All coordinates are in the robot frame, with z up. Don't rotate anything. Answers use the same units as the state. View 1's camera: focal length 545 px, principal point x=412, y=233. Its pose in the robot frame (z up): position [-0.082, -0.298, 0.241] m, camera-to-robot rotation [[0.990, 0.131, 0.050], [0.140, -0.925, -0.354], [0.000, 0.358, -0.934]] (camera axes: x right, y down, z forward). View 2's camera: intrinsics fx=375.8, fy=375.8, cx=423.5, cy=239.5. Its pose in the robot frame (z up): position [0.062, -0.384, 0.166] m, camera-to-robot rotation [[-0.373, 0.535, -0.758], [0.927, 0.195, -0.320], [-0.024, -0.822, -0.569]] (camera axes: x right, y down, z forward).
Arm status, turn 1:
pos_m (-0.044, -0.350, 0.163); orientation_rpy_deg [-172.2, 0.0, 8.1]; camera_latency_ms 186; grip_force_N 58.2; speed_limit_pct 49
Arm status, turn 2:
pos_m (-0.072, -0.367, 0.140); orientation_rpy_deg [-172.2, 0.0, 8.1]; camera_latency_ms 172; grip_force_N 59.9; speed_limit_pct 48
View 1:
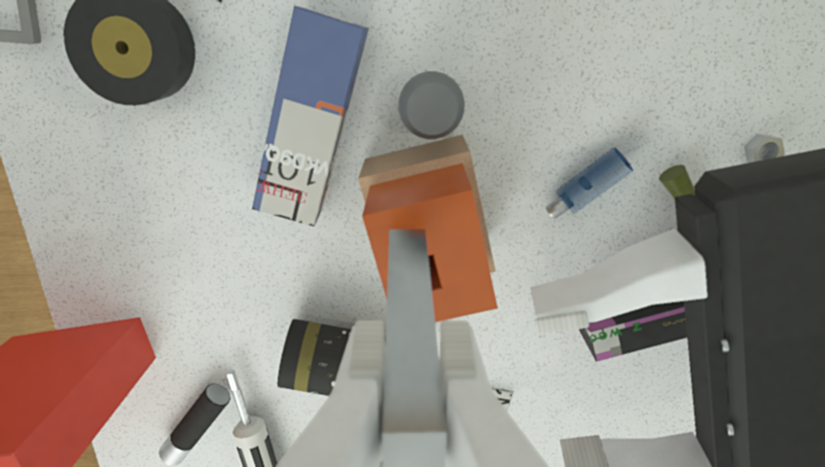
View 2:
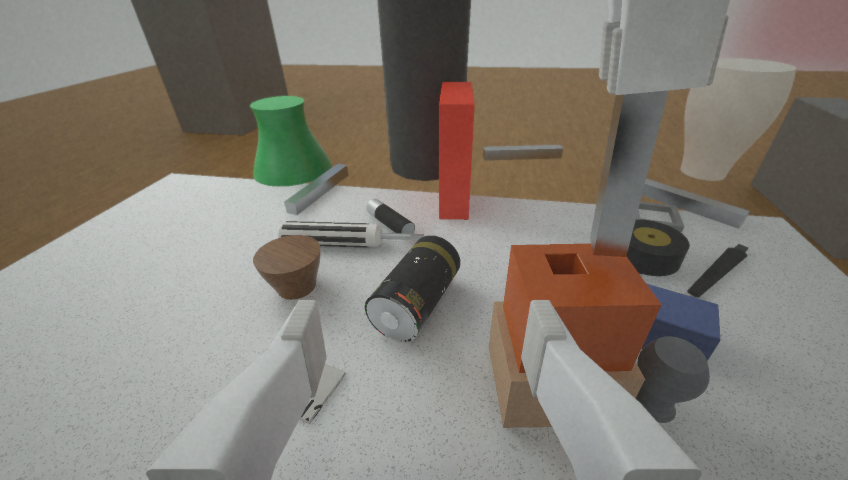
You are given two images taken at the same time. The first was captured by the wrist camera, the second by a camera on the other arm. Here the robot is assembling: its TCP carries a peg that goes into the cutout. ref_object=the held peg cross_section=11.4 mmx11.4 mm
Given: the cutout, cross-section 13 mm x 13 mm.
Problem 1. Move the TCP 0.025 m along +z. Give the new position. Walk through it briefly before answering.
Now at (-0.072, -0.367, 0.140)
Move by (0.000, 0.000, 0.025)
x: -0.072 + 0.000 = -0.072
y: -0.367 + 0.000 = -0.367
z: 0.140 + 0.025 = 0.165
Answer: (-0.072, -0.367, 0.165)
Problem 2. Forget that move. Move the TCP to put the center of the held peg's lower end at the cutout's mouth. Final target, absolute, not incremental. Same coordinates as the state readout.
(-0.066, -0.381, 0.133)
